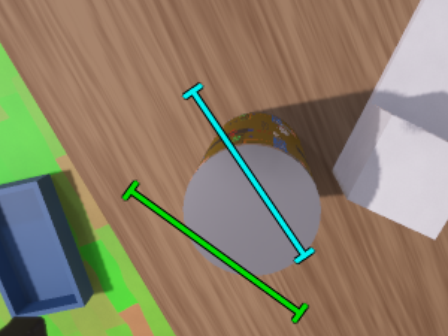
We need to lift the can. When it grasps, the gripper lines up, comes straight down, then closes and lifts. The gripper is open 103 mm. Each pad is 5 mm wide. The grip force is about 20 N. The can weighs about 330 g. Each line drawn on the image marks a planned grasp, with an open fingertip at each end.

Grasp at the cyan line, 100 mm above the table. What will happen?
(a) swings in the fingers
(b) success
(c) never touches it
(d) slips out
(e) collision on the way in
b
